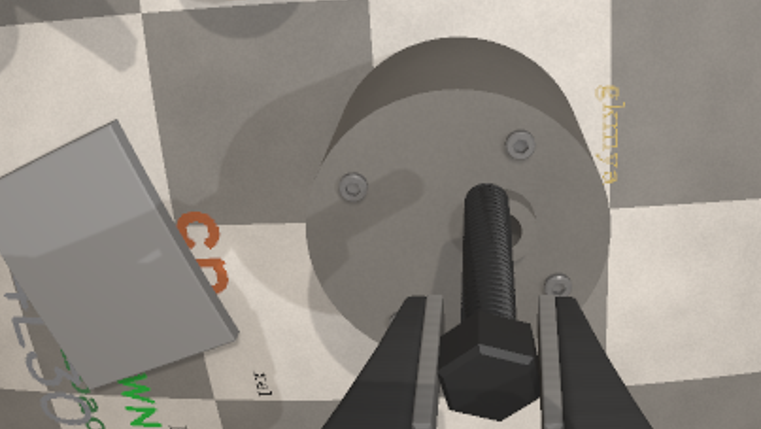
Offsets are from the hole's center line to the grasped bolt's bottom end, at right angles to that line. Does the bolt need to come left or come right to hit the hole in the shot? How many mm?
Right, 2.1 mm
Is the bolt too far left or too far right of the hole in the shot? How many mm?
Left, 2.1 mm
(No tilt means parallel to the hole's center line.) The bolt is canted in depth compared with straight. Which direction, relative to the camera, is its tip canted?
Toward the camera
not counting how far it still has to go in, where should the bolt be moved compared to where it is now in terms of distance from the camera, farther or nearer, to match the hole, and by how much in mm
farther, 14.7 mm
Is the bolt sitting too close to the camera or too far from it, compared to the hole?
Too close
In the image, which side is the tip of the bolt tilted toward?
Right
